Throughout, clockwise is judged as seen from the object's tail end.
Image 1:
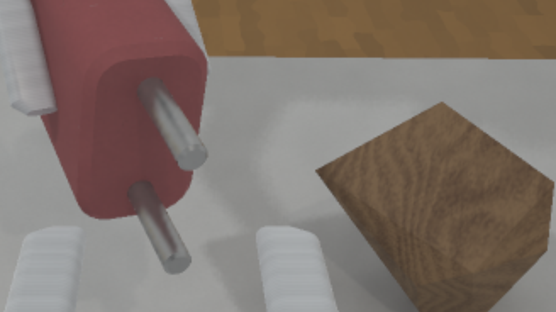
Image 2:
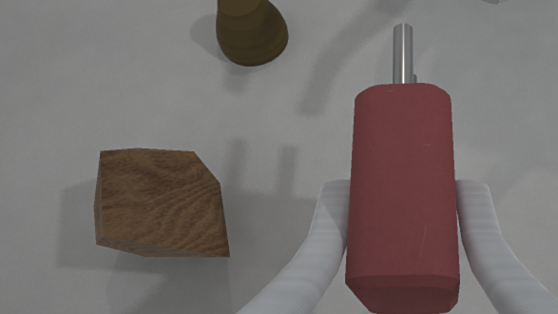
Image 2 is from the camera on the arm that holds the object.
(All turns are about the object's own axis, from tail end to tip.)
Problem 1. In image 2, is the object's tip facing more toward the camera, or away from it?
away
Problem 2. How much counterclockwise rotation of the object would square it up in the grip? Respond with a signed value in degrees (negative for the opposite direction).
-4
